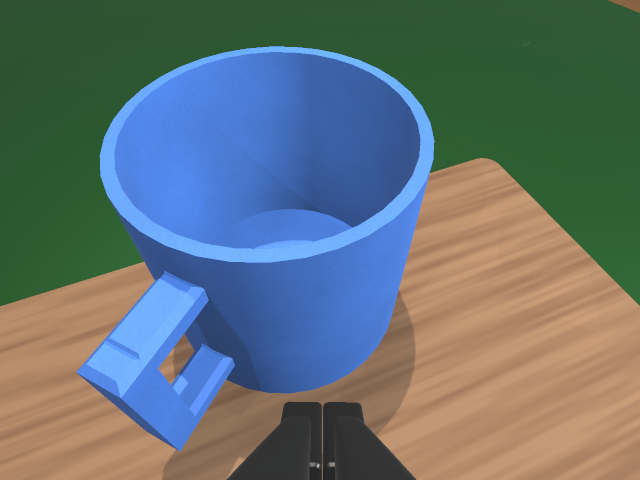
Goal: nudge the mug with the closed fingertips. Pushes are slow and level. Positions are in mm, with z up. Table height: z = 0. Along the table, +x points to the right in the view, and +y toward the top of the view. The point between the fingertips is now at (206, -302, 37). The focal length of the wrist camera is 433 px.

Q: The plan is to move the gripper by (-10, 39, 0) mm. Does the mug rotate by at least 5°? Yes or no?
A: No

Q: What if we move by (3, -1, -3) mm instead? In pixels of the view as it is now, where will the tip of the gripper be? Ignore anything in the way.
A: (332, 442)

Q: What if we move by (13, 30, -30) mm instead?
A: (360, 365)
